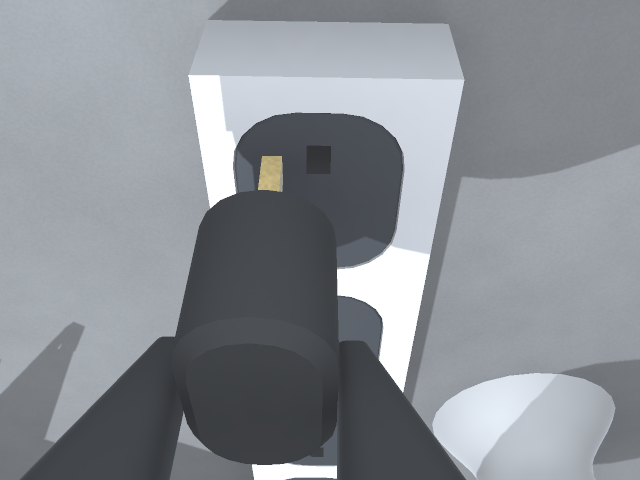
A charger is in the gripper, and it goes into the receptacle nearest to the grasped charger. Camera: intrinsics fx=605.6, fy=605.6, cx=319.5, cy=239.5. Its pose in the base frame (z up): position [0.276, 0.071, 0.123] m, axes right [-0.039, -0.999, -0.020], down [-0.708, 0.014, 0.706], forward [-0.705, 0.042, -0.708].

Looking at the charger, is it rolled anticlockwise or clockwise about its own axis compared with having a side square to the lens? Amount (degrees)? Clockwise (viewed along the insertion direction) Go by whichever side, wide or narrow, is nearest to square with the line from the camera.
anticlockwise, 6 degrees
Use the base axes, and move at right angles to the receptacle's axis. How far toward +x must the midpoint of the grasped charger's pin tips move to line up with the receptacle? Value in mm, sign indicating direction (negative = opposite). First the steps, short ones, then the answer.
Move to the right ≈ 9.3 mm, along [-0.12, -0.99, 0.00]
Move further from the camera ≈ -1.4 mm, along [-0.99, 0.12, 0.00]
x: 9.3 × -0.12 + -1.4 × -0.99 = 0.3 mm
Final answer: +0.3
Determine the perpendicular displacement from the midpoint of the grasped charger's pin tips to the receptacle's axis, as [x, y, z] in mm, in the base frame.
[0.2, -9.4, 0.0]
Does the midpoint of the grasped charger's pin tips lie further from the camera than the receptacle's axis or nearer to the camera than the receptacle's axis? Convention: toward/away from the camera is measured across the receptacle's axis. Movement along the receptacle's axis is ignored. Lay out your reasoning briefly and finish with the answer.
Tip at [275, 207], receptacle at [318, 200]
Gap along the axis ≈ 2.0 mm
Pushed straight in, it lands at [275, 201]
Its miss has a component of 4.6 px further from the camera
Scale that way ≈ 3.43 px/mm
Offset = 4.6 / 3.43 = 1.3 mm
Final answer: further
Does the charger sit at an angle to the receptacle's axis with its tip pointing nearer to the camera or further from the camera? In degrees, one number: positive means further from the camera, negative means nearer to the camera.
+1
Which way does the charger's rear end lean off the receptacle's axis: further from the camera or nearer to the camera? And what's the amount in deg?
nearer, 1 degree
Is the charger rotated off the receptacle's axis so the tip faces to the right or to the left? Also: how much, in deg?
left, 1 degree
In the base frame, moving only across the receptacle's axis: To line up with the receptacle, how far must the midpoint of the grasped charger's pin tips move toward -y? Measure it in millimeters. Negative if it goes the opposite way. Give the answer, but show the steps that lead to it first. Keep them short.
Move to the right ≈ 9.3 mm, along [-0.12, -0.99, 0.00]
Move further from the camera ≈ -1.4 mm, along [-0.99, 0.12, 0.00]
y: 9.3 × -0.99 + -1.4 × 0.12 = -9.4 mm
Final answer: +9.4
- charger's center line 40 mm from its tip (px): [262, 361]
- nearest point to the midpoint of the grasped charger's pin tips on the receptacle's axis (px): [318, 206]
